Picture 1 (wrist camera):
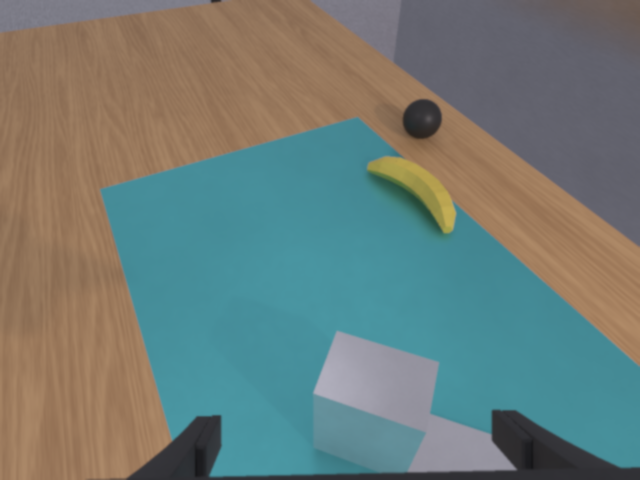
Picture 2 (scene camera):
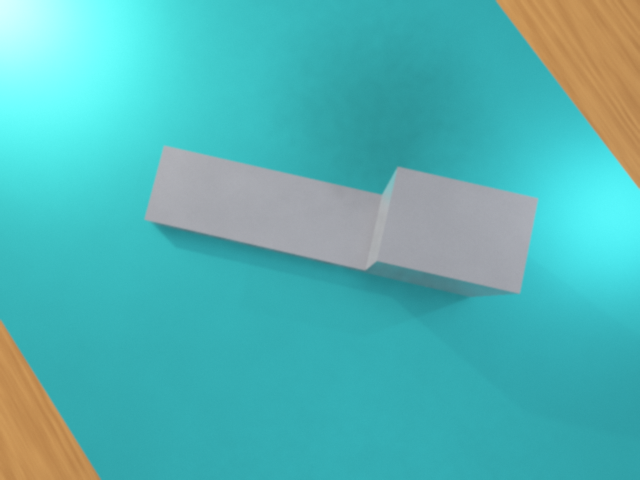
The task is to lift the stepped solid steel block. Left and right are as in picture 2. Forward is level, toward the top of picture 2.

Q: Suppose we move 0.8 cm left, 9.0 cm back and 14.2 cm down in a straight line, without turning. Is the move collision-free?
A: No.
